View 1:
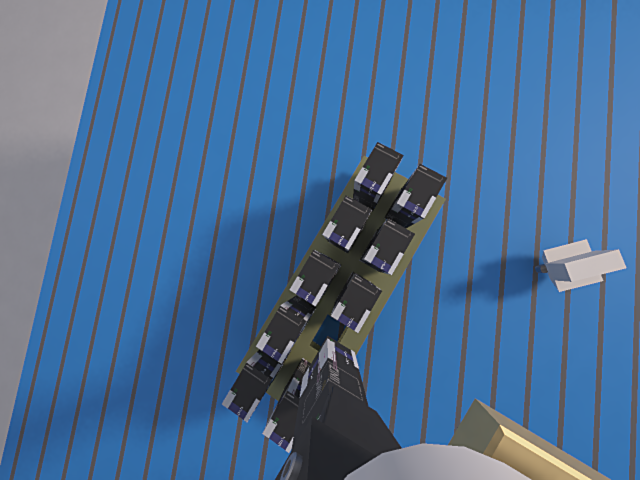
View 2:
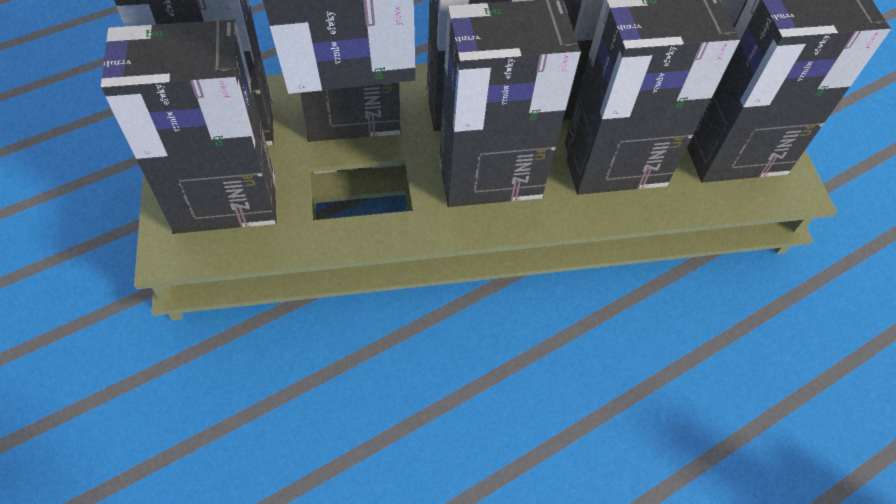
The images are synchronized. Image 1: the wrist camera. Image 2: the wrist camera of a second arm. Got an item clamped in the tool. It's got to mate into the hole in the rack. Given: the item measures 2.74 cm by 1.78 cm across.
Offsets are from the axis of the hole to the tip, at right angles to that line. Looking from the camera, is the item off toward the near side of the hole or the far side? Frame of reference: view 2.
Near side
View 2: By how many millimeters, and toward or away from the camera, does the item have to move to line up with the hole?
3.7 mm away from the camera.
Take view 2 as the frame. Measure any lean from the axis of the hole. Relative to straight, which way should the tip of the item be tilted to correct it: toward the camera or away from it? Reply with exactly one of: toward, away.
toward
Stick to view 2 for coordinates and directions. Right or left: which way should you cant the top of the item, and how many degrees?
Right, 2 degrees
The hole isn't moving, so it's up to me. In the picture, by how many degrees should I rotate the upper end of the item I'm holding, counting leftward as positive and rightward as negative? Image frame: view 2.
-2°
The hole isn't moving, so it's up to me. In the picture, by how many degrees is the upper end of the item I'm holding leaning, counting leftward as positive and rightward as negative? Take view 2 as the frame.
2°
